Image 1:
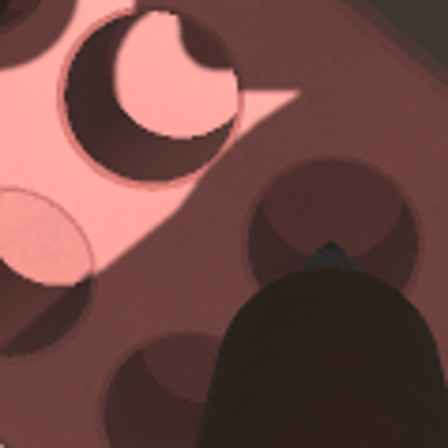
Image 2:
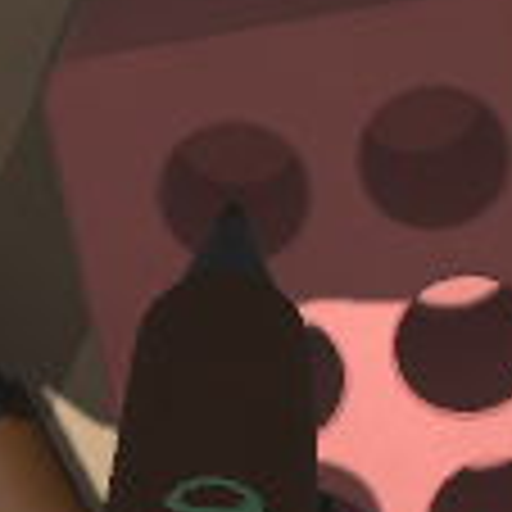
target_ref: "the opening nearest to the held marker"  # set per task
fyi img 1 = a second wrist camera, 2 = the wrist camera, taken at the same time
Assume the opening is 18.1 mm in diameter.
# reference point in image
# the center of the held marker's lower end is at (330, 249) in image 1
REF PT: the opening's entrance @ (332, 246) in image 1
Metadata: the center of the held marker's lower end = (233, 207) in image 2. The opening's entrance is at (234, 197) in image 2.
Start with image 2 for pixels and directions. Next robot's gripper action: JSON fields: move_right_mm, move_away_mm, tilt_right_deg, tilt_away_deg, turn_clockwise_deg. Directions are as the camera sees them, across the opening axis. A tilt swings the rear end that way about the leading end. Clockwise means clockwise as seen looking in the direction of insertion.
{"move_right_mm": 0.0, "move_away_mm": -0.4, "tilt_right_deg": 0, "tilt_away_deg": 0, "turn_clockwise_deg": 0}
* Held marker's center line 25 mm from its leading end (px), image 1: (329, 318)
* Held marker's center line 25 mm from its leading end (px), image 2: (227, 290)
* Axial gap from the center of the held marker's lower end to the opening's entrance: 2.7 mm
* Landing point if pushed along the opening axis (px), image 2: (233, 199)
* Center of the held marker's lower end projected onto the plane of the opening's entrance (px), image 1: (330, 243)
